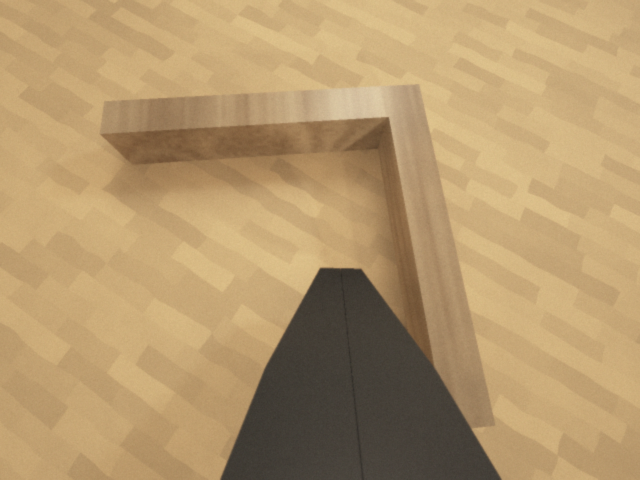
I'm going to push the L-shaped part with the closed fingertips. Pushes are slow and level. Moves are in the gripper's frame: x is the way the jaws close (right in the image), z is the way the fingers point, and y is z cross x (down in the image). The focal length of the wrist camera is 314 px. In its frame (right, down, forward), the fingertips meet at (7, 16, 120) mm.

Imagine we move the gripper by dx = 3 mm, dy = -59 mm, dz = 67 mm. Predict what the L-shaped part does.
It slides along with almost no turn.

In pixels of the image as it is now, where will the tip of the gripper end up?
(345, 91)
